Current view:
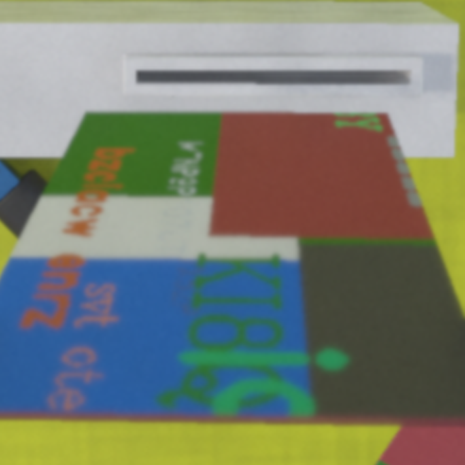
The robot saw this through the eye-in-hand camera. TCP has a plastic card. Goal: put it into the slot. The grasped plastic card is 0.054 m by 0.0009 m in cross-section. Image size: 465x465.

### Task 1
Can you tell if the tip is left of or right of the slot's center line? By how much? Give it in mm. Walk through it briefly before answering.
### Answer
Tip at [236, 113], slot at [273, 77]
Gap along the axis ≈ 24.0 mm
Pushed straight in, it lands at [233, 86]
Its miss has a component of 40.1 px left
Scale that way ≈ 4.91 px/mm
Offset = 40.1 / 4.91 = 8.2 mm
So: Left, 8.2 mm
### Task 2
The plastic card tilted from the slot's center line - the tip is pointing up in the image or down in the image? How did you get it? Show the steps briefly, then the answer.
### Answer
Tip at [236, 113]
50 mm back along its center line: [226, 242]
If it were straight, that would be at [244, 203]
The difference has a component of 40.2 px down in the image
At about 7.45 px/mm, that's 40.2 / 7.45 = 5.4 mm
Its back end leans asin(5.4 / 50) = 6° that way, so its tip points up in the image
So: Up
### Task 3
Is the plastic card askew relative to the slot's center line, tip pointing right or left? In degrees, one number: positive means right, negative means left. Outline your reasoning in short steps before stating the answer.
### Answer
Tip at [236, 113]
50 mm back along its center line: [226, 242]
If it were straight, that would be at [244, 203]
The difference has a component of 17.4 px left
At about 7.75 px/mm, that's 17.4 / 7.75 = 2.2 mm
Its back end leans asin(2.2 / 50) = 3° that way, so its tip points right
So: 3
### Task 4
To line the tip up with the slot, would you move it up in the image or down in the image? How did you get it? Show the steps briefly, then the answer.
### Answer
Tip at [236, 113], slot at [273, 77]
Gap along the axis ≈ 24.0 mm
Pushed straight in, it lands at [233, 86]
Its miss has a component of 9.1 px down in the image
Scale that way ≈ 4.82 px/mm
Offset = 9.1 / 4.82 = 1.9 mm
So: Up
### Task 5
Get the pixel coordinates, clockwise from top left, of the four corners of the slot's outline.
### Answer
[135, 69], [411, 70], [411, 84], [135, 84]
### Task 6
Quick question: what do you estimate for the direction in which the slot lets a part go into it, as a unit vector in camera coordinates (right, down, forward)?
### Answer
[-0.01, -0.14, 0.99]
